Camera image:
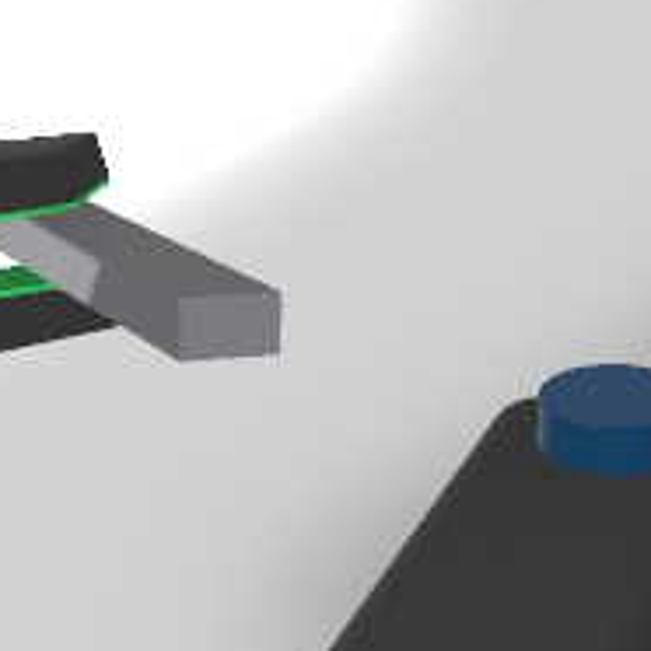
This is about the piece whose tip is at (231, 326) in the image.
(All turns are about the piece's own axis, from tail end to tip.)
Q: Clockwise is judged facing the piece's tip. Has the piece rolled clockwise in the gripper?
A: Yes
